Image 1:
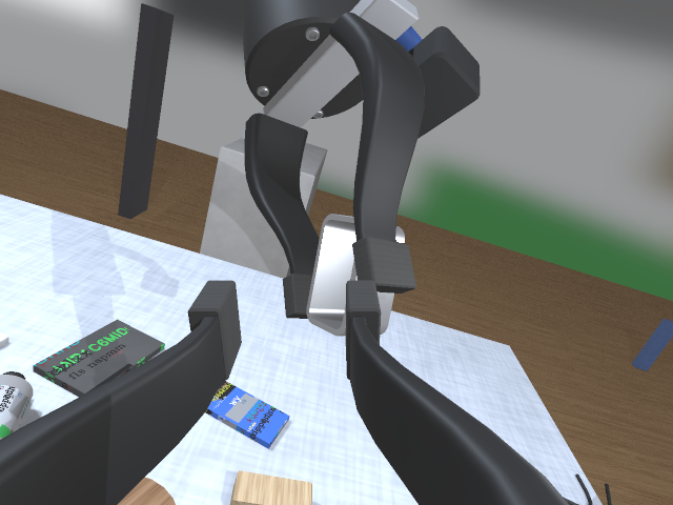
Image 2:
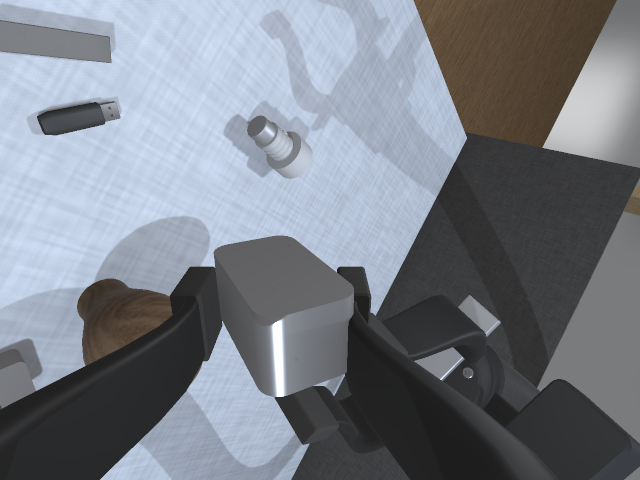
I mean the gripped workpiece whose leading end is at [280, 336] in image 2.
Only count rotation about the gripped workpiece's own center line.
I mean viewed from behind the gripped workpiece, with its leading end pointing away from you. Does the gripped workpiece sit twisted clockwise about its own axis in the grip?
no
